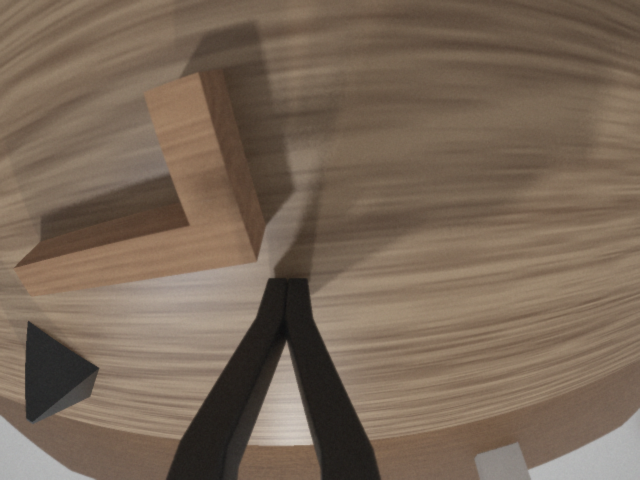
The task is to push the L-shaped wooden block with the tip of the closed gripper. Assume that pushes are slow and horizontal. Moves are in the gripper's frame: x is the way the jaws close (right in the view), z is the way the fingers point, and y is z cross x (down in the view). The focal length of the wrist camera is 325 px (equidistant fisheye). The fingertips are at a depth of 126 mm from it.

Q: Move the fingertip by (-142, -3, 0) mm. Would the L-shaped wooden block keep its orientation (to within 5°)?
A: Yes.
